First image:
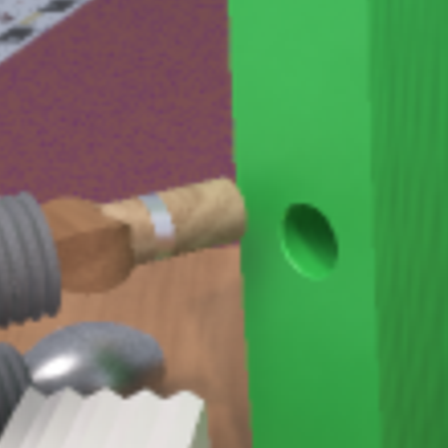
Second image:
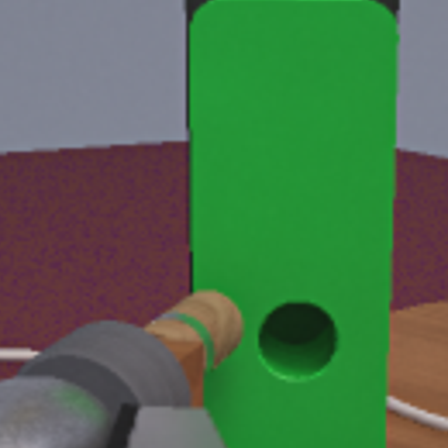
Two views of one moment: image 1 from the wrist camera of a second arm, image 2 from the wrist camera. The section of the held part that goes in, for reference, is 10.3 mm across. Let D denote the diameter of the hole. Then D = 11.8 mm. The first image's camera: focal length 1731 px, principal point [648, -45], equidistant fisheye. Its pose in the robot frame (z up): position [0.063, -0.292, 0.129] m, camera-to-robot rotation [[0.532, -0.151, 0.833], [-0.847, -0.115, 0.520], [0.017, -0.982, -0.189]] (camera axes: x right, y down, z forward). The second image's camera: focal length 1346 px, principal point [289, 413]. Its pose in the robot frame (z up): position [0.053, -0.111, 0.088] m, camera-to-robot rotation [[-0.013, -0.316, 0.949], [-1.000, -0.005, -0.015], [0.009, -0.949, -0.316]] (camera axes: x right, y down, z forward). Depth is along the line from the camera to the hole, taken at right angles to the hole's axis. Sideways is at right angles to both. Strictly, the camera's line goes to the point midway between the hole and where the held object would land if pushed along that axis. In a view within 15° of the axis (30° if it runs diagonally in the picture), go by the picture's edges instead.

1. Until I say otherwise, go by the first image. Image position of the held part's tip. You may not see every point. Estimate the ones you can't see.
[232, 209]
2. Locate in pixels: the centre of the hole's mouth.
[308, 241]
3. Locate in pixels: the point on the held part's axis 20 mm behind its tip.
[118, 235]
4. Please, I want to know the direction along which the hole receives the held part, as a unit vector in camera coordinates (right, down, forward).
[0.53, -0.15, 0.83]
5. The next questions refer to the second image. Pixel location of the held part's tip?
[211, 324]
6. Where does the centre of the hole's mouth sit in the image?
[297, 341]
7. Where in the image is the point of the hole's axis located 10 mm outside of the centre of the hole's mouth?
[298, 360]
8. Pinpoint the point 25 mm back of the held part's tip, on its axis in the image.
[144, 375]
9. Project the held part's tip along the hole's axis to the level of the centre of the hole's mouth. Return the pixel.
[212, 317]
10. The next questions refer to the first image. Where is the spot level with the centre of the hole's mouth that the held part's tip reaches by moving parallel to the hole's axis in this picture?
[249, 202]
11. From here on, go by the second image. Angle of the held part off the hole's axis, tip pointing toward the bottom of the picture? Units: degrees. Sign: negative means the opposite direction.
-1
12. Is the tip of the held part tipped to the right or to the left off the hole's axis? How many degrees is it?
17° right
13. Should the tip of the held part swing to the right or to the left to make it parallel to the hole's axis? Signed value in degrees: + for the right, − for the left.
-17
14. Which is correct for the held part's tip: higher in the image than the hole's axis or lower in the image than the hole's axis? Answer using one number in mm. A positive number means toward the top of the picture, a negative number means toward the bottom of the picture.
3.7
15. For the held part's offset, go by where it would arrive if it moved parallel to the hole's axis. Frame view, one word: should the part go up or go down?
down
